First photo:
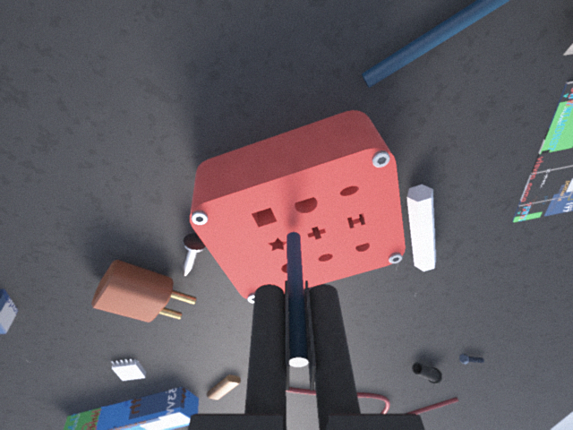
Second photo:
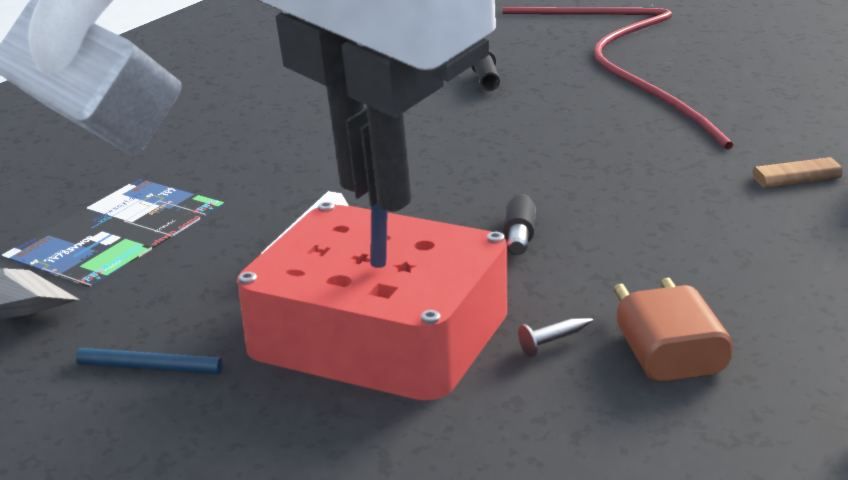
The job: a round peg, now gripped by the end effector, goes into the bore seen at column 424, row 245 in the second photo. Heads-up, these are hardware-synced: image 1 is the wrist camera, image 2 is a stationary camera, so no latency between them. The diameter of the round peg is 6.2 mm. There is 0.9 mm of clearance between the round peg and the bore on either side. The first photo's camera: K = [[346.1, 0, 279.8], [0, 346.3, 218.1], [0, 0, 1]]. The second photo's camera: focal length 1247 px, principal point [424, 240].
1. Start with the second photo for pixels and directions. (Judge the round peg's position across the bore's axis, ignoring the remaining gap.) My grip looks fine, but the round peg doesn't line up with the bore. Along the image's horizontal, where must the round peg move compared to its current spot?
To the right of it.
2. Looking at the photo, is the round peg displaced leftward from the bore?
Yes
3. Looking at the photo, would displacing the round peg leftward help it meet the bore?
No
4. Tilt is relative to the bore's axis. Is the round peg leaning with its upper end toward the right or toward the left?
Its upper end is leaning toward the right.
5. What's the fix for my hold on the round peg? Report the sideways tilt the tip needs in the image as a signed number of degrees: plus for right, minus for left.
4°
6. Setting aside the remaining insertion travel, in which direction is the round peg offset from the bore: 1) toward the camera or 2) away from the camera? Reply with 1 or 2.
1
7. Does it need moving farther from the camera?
Yes.
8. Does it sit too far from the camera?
No.
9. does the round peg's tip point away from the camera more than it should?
yes
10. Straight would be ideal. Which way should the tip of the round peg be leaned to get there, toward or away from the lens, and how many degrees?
Toward the lens, 4°
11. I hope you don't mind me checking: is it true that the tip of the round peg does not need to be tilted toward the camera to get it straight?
No
